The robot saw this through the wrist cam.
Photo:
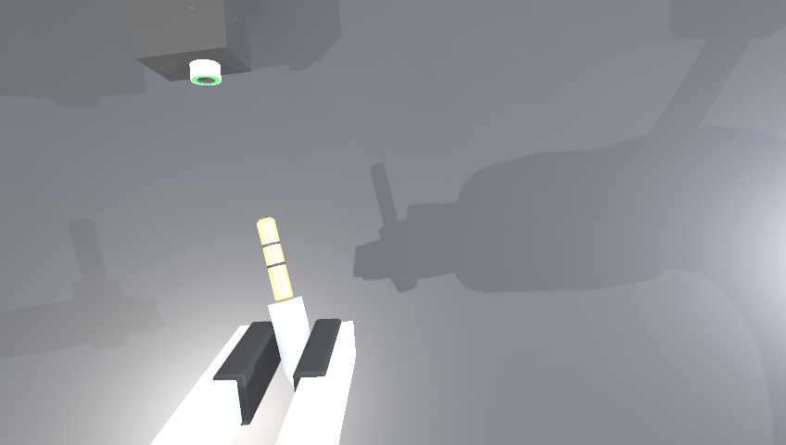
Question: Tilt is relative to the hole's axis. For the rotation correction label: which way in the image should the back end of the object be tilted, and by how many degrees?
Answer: Left, 8.8°
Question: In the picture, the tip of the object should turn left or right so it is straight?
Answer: right
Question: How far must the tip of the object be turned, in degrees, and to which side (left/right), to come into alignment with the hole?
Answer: 8.8 degrees, right
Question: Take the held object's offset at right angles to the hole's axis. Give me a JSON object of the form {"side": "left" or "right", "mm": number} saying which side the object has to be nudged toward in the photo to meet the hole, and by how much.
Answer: {"side": "left", "mm": 17.4}
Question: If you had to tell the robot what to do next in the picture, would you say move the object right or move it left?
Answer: I'd say move it left.
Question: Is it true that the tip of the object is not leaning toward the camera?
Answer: Yes
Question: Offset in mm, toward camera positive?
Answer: 23.5 mm
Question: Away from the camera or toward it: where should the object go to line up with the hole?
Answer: Away from it
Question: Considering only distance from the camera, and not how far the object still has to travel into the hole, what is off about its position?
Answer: It is too close to the camera
